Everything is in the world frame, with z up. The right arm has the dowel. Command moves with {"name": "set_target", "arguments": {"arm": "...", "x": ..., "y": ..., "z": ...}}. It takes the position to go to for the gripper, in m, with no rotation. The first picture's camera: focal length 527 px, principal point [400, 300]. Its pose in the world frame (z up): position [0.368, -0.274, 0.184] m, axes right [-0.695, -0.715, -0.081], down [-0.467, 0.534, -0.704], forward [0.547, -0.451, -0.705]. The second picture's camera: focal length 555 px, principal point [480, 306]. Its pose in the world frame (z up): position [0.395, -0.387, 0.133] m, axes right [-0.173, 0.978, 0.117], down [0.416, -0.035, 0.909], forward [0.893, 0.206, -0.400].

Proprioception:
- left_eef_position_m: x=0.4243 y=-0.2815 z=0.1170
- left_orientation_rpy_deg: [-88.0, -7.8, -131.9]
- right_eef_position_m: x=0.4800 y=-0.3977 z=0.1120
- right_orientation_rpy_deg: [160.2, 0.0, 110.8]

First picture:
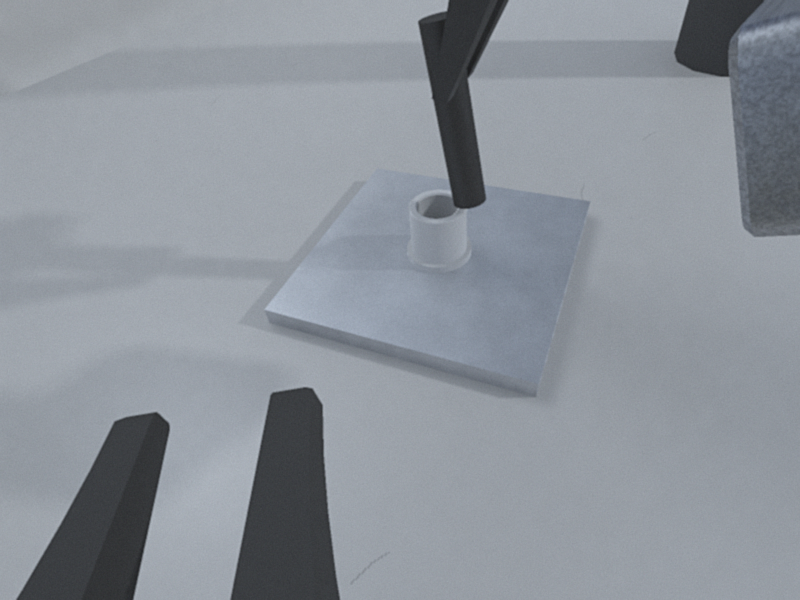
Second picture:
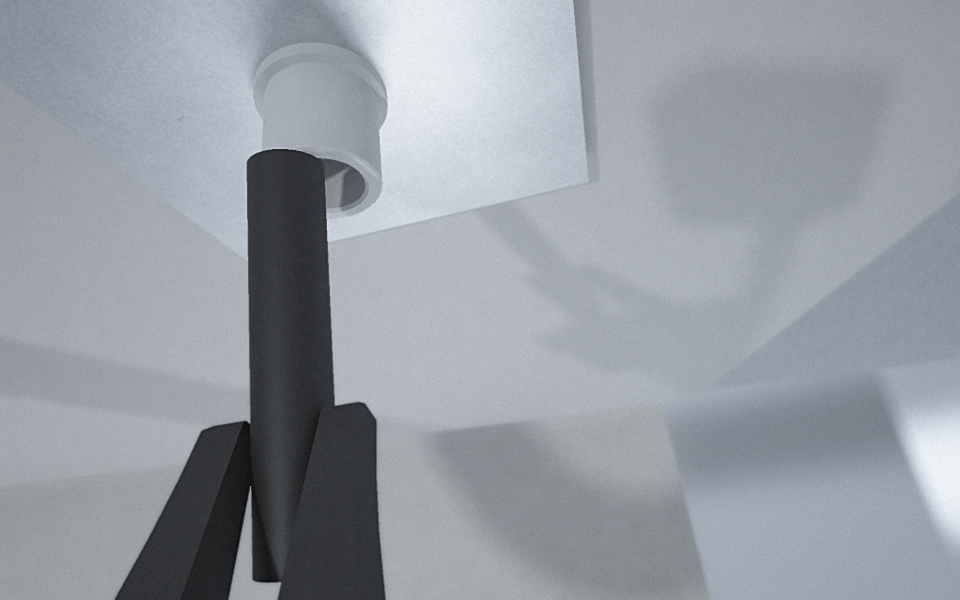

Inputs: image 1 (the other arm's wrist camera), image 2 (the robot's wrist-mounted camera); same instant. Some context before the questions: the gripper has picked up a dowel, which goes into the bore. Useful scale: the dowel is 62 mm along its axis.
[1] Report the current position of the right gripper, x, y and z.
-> x=0.4800 y=-0.3977 z=0.1120
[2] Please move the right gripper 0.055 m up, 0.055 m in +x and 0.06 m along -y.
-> {"name": "set_target", "arguments": {"arm": "right", "x": 0.5350, "y": -0.4577, "z": 0.1670}}
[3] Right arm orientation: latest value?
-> [160.2, 0.0, 110.8]
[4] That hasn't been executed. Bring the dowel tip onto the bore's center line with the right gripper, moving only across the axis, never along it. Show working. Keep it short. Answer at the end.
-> Now at x=0.4800 y=-0.3977 z=0.1120
Move by x=0.0117 y=0.0049 z=0.0000
x: 0.4800 + 0.0117 = 0.4917
y: -0.3977 + 0.0049 = -0.3928
z: 0.1120 + 0.0000 = 0.1120
So: {"name": "set_target", "arguments": {"arm": "right", "x": 0.4917, "y": -0.3928, "z": 0.1120}}
